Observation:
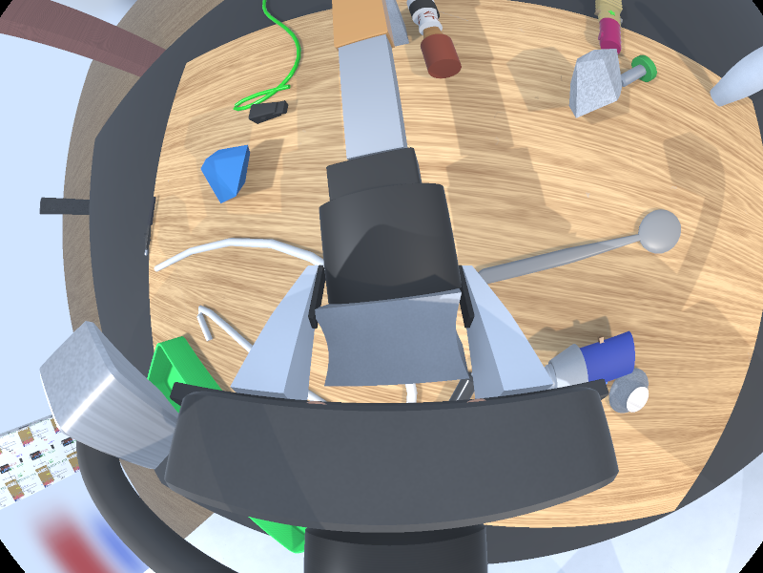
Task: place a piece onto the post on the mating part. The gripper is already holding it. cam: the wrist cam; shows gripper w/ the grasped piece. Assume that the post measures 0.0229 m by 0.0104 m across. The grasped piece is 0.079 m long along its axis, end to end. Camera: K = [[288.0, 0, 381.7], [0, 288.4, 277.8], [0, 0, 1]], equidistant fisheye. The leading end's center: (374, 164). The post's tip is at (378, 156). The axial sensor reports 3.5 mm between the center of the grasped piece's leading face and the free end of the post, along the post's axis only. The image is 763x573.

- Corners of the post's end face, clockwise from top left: (346, 158), (403, 146), (408, 155), (356, 165)
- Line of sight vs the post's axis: 69.4°
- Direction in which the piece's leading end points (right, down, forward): [-0.14, -0.99, -0.02]
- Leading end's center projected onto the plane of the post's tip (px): (373, 156)
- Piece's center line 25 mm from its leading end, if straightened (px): (381, 226)
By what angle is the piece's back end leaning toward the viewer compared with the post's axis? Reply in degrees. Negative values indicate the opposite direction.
2.6
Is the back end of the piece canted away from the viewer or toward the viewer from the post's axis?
Toward
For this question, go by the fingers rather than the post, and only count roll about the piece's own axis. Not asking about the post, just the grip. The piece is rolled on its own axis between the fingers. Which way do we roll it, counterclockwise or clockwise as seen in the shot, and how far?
Clockwise, 12.4°
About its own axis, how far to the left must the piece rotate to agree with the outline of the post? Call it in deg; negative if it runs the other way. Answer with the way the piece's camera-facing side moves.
4.1
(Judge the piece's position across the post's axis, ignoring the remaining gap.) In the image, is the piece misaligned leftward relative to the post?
Yes
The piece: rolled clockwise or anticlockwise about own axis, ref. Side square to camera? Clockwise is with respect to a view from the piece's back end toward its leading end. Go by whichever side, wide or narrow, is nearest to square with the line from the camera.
Anticlockwise
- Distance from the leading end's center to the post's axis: 2 mm
